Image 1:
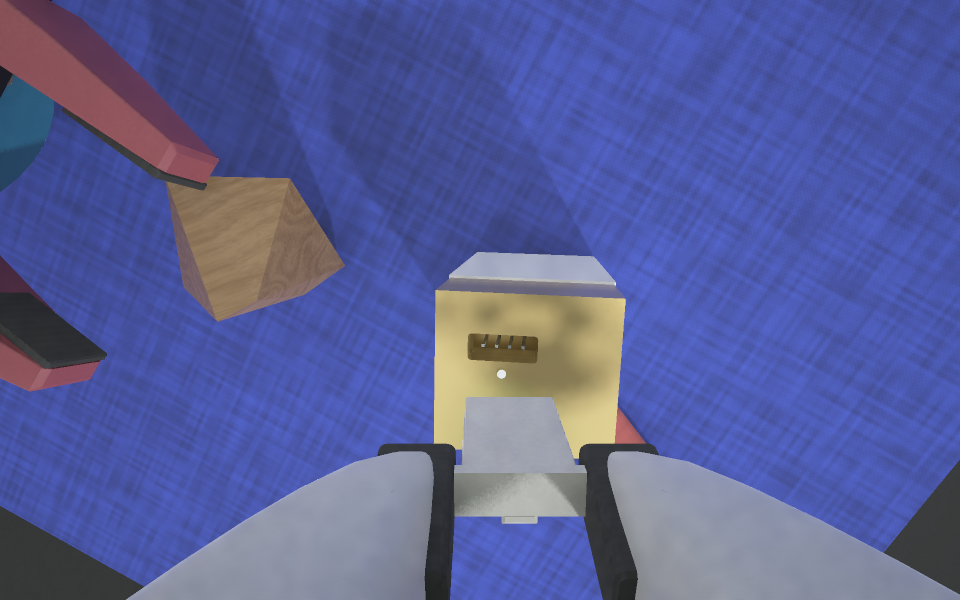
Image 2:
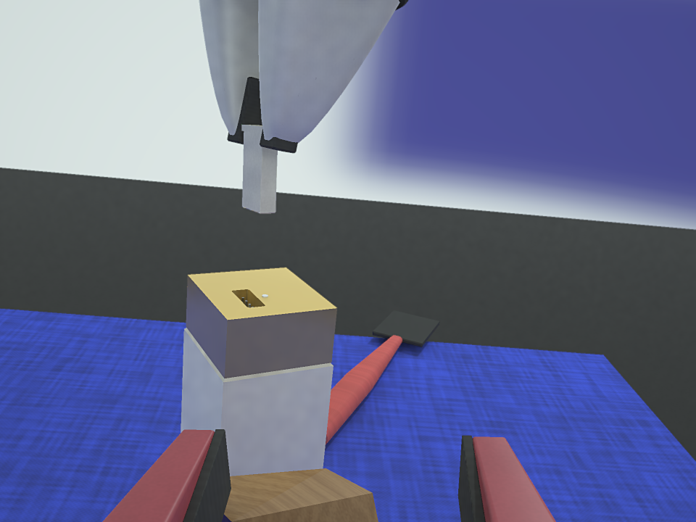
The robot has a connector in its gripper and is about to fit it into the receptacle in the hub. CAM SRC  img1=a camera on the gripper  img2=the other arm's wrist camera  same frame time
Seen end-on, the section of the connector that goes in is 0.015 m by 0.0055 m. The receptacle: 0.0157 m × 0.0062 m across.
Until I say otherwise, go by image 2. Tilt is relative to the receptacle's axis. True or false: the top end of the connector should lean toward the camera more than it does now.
True

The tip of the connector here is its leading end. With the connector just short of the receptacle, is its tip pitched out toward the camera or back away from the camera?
Out toward the camera

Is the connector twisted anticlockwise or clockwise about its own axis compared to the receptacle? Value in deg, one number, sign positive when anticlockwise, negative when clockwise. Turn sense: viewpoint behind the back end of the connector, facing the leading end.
1

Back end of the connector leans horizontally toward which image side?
Left

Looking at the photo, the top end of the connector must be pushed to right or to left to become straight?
right

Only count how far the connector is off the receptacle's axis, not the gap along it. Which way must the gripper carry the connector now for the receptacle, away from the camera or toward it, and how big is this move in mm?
Toward the camera, 4.3 mm.

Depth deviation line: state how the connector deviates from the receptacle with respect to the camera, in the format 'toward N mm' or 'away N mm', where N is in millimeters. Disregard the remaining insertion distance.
away 4.3 mm

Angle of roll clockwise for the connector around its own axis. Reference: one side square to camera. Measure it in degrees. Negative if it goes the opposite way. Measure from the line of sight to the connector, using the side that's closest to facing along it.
-24

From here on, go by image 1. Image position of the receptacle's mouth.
(502, 348)

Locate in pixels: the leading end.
(509, 411)

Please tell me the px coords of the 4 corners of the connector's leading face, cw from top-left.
(465, 396), (553, 396), (552, 426), (465, 426)

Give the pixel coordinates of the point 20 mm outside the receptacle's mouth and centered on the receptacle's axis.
(494, 376)

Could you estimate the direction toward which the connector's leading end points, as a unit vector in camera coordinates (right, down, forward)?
[0.00, -0.19, 0.98]

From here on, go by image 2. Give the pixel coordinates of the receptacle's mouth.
(248, 298)

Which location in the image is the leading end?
(258, 210)

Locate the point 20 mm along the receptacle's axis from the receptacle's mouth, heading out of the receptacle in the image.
(251, 239)

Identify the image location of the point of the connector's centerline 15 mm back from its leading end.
(259, 163)

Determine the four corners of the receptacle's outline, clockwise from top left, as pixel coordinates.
(231, 290), (248, 289), (266, 306), (247, 307)

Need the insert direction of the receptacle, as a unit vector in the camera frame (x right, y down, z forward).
[-0.10, 0.95, 0.30]

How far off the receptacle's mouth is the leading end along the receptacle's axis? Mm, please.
28.7 mm

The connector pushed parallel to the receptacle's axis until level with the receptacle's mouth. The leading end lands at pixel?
(253, 293)

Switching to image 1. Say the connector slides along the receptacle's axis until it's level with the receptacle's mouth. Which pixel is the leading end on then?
(517, 362)
